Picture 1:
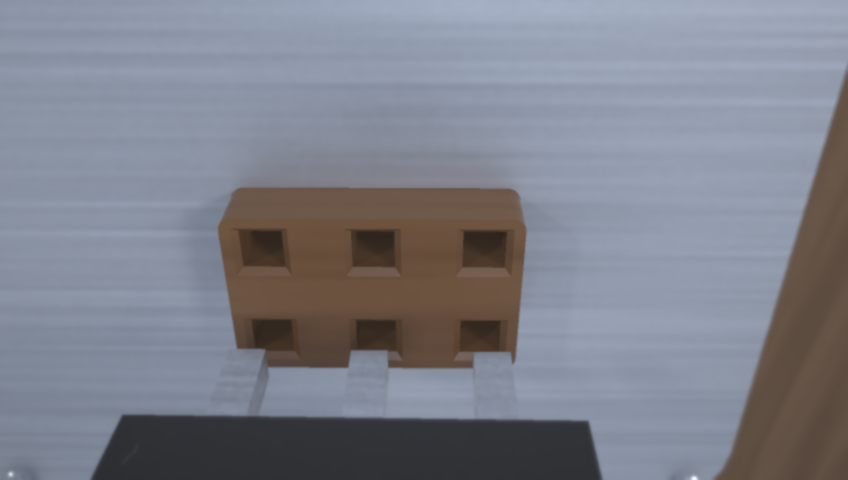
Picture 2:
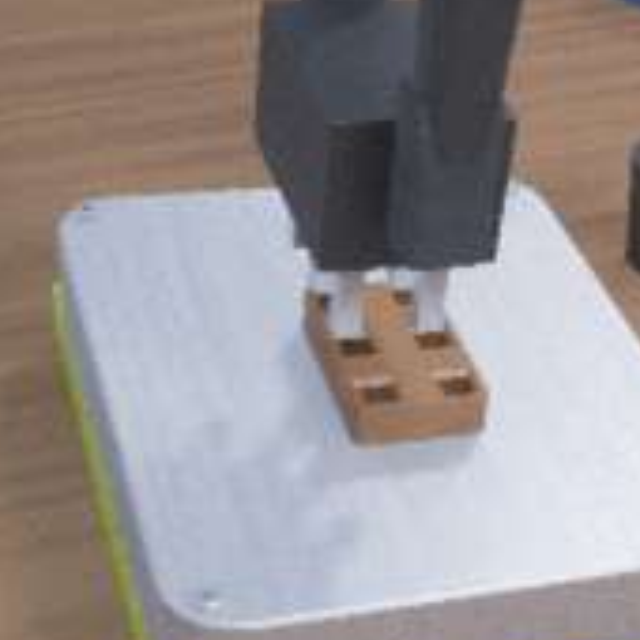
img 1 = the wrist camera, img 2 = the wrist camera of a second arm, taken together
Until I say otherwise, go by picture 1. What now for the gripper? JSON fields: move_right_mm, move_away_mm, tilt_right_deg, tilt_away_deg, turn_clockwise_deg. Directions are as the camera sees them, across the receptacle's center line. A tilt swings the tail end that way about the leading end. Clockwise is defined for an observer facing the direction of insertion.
{"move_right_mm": -0.8, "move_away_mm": -5.9, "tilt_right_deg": 1, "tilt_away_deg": 1, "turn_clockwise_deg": 0}
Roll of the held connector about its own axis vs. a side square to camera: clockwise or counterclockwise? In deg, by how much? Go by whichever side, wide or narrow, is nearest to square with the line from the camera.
counterclockwise, 6°
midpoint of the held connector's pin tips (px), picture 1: x=371, y=409
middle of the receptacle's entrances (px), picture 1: x=374, y=298
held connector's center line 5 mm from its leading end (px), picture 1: x=368, y=445
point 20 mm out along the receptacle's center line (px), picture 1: x=361, y=432
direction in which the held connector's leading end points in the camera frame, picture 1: [0.02, -0.51, 0.86]
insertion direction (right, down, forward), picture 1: [0.01, -0.53, 0.85]
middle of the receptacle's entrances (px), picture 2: x=394, y=340
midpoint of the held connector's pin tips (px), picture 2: x=362, y=282
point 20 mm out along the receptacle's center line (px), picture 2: x=405, y=227
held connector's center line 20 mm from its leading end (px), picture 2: x=374, y=160
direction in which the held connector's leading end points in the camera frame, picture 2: [-0.16, 0.79, 0.59]
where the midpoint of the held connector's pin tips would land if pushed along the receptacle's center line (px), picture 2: x=356, y=344
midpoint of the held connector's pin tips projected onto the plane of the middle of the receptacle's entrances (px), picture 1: x=377, y=339
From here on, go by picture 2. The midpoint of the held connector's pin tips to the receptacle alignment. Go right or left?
right
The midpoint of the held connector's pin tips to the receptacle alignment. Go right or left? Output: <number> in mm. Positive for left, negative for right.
-5.6
